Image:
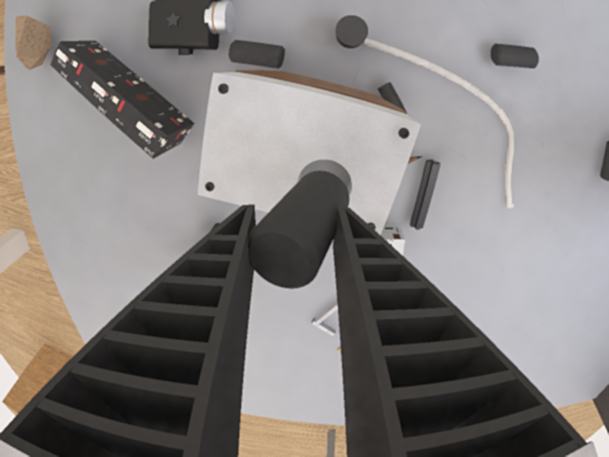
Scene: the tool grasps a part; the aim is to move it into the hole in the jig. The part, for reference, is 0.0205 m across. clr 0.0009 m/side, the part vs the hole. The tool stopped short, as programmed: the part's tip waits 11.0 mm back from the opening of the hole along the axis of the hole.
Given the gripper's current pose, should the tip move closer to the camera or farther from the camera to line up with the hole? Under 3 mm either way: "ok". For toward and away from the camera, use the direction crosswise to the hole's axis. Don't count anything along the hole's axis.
ok
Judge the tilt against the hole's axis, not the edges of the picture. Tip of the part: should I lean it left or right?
Left.
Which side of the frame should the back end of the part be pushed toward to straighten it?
Right
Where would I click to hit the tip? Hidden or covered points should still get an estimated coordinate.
(323, 195)
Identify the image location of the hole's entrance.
(324, 185)
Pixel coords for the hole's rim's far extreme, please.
(321, 210)
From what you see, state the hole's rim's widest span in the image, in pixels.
55
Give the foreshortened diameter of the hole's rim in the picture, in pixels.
51
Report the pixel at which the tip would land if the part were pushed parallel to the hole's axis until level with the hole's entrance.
(324, 185)
